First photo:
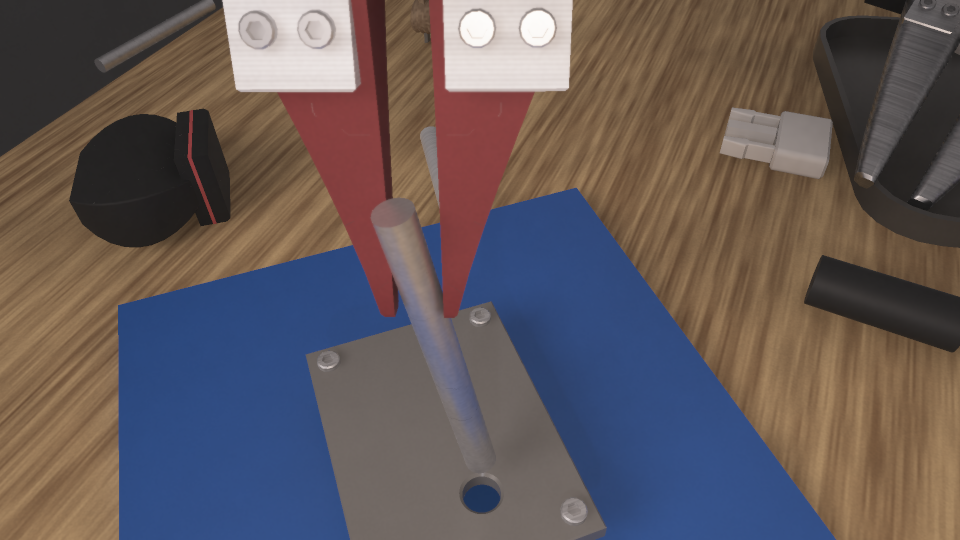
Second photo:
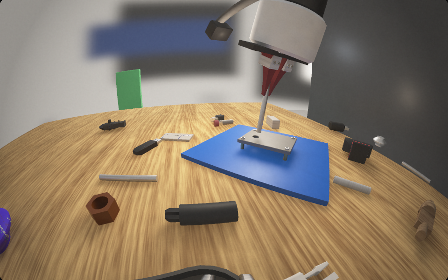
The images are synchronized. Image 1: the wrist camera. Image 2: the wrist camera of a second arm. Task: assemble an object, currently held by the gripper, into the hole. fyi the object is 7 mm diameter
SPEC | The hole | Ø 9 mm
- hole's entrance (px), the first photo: [481, 492]
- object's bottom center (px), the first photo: [480, 459]
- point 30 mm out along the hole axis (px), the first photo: [478, 421]
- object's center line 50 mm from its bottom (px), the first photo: [429, 314]
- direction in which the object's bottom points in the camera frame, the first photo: [0.19, 0.70, 0.69]
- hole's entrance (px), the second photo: [255, 136]
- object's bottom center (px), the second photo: [258, 132]
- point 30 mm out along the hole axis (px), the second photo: [257, 116]
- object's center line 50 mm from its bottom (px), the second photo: [265, 96]
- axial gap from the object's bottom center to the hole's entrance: 7.8 mm
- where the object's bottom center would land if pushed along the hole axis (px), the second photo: [258, 137]
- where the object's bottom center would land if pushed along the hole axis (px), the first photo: [481, 476]
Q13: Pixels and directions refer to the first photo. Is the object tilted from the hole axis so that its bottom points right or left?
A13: right
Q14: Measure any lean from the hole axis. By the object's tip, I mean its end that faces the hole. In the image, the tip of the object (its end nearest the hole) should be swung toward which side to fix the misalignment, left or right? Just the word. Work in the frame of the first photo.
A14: left
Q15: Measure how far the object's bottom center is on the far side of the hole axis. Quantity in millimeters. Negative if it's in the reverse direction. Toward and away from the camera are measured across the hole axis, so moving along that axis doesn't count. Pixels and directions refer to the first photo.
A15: 4.2
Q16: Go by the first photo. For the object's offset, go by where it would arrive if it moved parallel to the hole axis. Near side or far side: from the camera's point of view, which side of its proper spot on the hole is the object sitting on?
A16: Far side
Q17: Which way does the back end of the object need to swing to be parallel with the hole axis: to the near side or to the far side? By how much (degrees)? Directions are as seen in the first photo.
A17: near side, 1.2°
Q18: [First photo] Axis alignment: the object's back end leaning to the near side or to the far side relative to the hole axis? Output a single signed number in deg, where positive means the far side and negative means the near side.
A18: 1.2
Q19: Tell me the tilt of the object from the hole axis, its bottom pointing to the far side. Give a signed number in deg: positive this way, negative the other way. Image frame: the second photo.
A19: -6.7
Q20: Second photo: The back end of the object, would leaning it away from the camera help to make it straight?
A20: No
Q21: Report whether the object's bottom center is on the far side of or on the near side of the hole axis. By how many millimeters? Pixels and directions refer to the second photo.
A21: near side, 2.7 mm
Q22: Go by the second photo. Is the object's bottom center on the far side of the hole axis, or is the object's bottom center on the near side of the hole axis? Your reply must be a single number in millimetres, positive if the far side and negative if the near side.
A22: -2.7
